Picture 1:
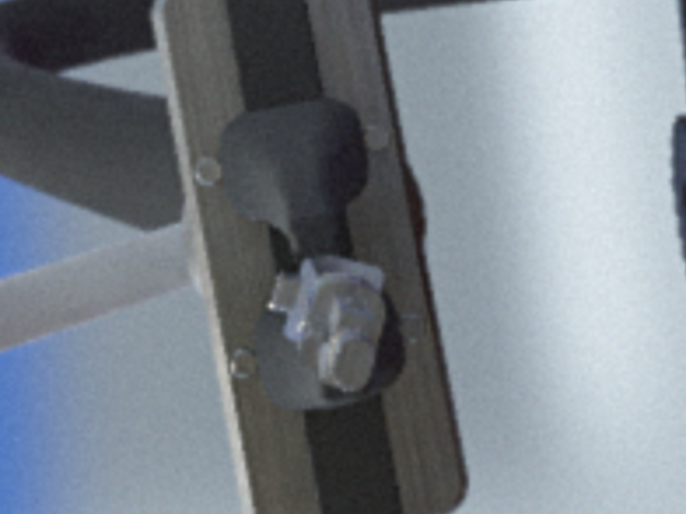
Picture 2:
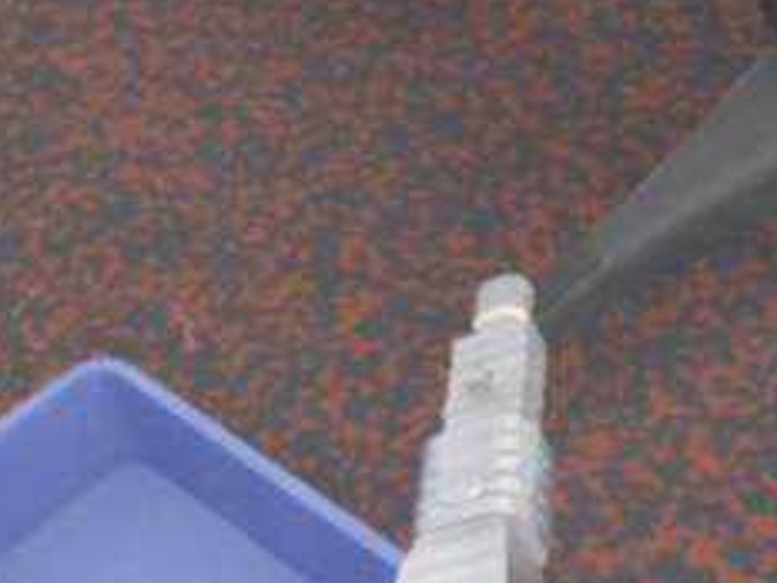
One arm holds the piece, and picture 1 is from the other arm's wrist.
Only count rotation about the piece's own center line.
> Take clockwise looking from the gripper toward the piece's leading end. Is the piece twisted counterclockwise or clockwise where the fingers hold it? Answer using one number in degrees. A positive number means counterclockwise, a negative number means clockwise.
+26.1
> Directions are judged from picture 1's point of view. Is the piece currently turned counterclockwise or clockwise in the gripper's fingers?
clockwise
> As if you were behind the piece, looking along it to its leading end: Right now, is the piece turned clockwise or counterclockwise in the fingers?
counterclockwise
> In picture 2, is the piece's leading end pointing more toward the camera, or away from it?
away
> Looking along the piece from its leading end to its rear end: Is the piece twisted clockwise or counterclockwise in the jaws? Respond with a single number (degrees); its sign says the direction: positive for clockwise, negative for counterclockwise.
+26.1
